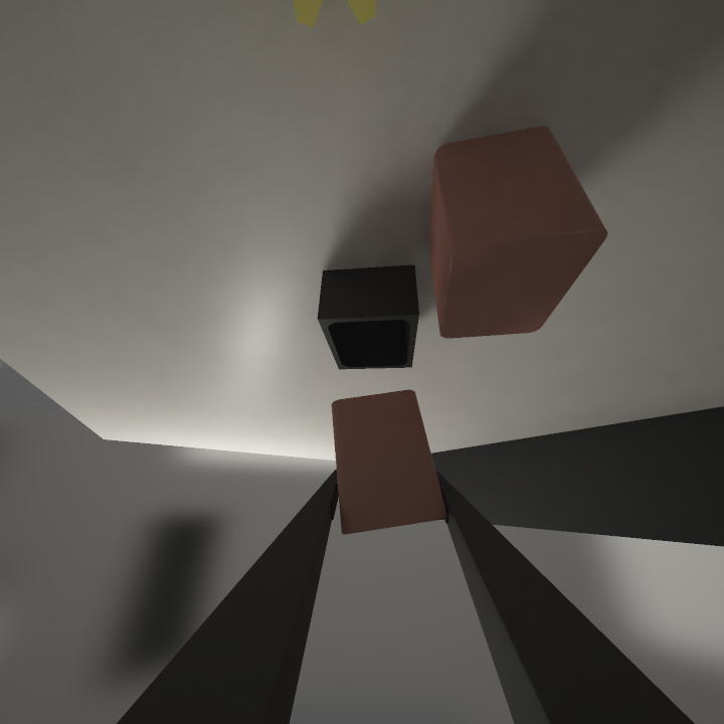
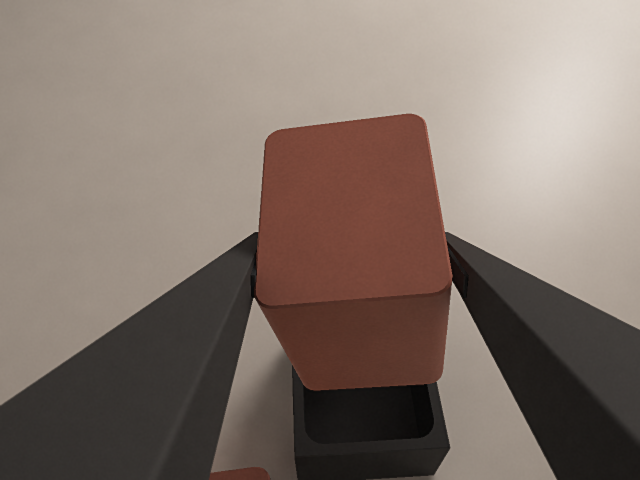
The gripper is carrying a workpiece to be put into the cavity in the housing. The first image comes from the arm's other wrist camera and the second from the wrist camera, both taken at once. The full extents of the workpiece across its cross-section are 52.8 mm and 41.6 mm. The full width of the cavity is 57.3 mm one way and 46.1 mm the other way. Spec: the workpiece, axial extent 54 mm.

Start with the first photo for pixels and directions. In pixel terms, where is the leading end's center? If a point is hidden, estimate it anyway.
(373, 413)

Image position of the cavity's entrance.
(371, 347)

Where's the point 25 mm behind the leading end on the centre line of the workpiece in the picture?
(381, 459)

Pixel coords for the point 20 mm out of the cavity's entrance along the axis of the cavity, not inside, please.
(371, 376)

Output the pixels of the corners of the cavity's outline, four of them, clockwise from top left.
(325, 322), (411, 319), (406, 365), (342, 367)

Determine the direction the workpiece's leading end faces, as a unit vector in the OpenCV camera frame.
[-0.13, -0.84, 0.52]

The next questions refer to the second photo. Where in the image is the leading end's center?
(366, 305)

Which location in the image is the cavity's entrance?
(362, 364)

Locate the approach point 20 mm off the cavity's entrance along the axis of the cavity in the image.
(366, 339)

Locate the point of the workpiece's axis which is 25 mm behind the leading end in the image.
(359, 265)

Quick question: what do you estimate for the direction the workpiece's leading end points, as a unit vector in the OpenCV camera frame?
[0.16, 0.55, 0.82]

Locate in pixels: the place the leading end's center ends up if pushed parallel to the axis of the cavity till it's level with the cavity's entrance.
(359, 364)

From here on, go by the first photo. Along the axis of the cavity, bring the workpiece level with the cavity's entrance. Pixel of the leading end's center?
(373, 347)

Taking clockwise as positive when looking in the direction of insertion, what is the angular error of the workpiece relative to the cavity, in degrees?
3.4°

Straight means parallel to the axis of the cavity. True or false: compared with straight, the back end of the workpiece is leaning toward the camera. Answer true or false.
true

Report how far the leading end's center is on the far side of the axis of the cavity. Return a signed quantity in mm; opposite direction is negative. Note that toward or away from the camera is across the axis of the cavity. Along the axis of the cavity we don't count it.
-0.1

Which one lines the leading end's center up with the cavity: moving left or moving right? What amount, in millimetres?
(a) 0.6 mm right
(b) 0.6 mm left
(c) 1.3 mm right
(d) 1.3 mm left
d

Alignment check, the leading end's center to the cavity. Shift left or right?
left
